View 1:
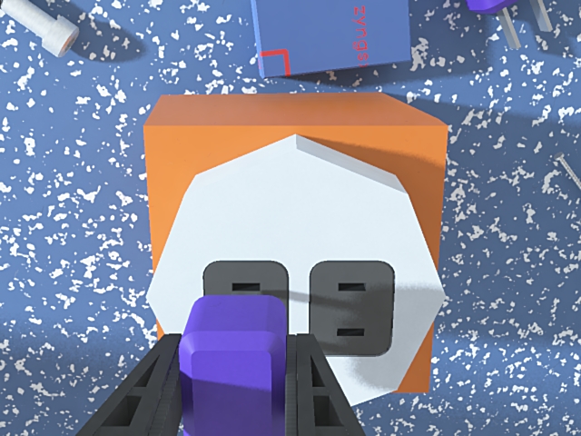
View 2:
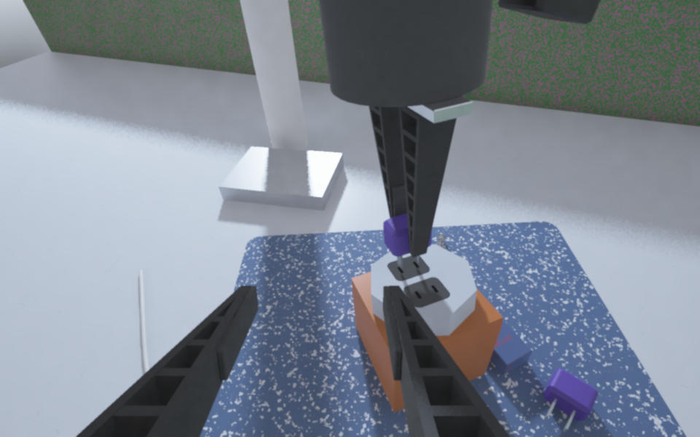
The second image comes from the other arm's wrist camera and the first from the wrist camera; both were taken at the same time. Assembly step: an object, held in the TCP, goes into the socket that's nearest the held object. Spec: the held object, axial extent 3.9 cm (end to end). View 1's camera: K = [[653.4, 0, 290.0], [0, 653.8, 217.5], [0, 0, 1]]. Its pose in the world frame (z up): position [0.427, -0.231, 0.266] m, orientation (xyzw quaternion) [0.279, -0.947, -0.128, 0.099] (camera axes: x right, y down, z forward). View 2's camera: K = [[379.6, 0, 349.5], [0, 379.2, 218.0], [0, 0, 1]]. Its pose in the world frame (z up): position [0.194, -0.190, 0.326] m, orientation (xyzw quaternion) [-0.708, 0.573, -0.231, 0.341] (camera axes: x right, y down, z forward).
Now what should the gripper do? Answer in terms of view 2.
It's lined up and straight, so slide it straight in.
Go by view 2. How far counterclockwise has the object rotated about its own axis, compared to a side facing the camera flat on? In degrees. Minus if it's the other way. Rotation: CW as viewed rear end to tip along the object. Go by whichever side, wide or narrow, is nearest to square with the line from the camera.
26
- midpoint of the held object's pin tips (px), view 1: [245, 317]
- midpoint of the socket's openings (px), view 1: [246, 309]
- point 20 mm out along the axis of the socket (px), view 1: [240, 348]
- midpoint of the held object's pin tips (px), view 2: [408, 263]
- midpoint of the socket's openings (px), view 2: [408, 267]
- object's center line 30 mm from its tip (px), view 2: [407, 230]
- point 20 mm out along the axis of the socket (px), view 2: [407, 246]
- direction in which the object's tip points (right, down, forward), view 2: [0.10, 0.81, 0.57]
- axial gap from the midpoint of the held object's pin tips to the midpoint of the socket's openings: 4 mm
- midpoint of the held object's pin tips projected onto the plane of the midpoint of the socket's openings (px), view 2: [408, 267]
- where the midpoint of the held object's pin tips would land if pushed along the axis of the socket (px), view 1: [246, 310]
